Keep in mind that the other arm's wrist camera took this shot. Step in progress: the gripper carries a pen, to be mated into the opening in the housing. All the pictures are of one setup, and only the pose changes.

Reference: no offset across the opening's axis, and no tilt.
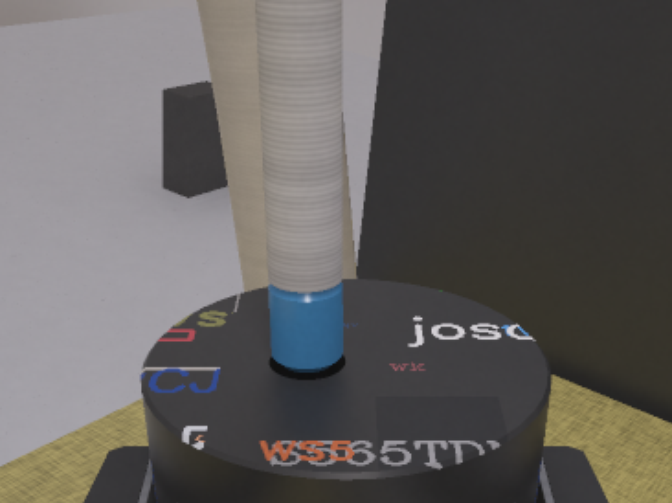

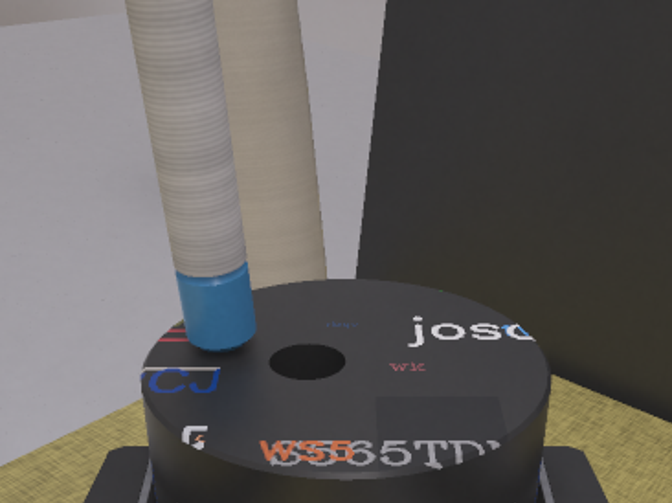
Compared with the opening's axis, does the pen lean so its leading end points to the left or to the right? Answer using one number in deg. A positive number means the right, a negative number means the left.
4
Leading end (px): [222, 338]
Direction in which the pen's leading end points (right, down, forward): [0.06, 0.79, 0.62]

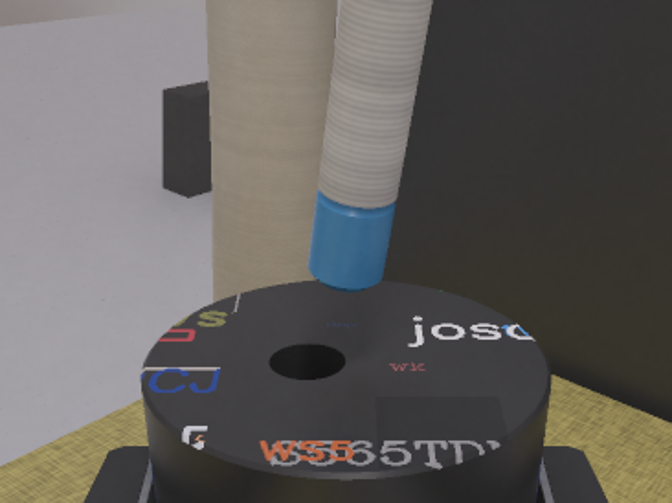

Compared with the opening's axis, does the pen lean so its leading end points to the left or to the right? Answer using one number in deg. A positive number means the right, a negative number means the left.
-8
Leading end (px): [344, 278]
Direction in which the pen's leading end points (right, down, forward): [-0.14, 0.77, 0.63]
